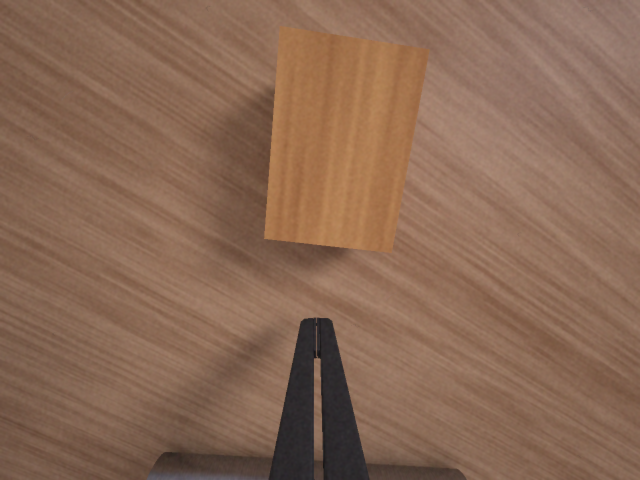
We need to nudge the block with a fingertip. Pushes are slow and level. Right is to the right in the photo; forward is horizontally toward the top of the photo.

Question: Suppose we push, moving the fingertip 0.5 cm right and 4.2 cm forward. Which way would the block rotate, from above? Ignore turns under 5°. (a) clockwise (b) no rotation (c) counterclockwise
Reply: b
